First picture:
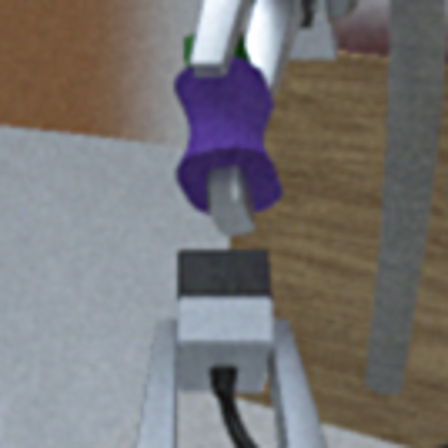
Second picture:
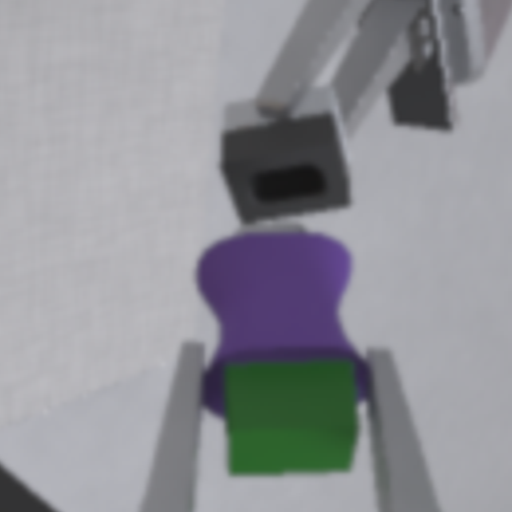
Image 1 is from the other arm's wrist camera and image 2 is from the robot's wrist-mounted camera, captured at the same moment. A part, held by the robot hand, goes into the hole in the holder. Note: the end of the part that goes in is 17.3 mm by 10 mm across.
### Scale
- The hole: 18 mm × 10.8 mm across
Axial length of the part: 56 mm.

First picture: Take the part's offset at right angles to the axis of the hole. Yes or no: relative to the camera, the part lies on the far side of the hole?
Yes
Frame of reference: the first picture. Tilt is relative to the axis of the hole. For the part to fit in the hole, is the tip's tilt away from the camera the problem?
Yes
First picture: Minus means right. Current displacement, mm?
-3 mm
